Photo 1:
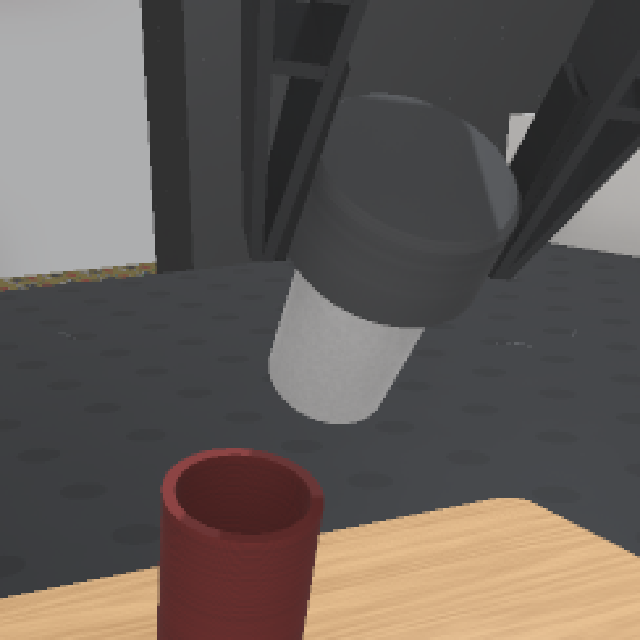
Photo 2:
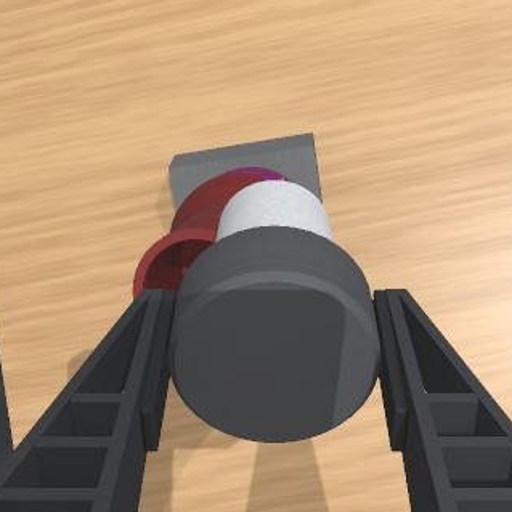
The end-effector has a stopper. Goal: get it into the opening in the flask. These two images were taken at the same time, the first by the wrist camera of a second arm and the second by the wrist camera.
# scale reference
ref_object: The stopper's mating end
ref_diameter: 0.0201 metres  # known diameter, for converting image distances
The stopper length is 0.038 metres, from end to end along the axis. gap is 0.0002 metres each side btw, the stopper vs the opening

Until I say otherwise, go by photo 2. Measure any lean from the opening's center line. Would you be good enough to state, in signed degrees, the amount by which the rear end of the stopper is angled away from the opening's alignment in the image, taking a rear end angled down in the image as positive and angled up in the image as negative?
+20°
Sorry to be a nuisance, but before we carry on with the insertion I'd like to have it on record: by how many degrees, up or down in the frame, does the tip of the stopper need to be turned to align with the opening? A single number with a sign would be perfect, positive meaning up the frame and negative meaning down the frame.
-20°
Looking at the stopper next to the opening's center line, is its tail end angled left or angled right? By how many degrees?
5° right
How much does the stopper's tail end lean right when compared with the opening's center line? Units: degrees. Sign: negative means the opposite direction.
+5
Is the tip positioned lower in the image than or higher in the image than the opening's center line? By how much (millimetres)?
13.3 mm higher
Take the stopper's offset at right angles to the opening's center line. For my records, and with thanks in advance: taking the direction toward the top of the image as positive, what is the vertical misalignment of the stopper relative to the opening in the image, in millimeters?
+13.3 mm
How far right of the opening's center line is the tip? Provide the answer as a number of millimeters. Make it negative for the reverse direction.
+15.4
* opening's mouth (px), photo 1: [243, 492]
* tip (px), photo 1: [326, 376]
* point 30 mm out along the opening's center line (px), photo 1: [261, 300]
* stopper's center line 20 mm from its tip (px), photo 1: [369, 277]
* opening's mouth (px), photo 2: [197, 293]
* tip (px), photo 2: [274, 231]
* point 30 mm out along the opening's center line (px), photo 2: [163, 333]
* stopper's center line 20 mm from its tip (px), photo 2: [274, 294]
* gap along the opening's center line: 11.3 mm
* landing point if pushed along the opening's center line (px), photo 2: [279, 223]
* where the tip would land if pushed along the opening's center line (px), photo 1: [317, 439]
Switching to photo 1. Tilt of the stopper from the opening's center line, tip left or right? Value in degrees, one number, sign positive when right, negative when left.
-11
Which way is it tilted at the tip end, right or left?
left
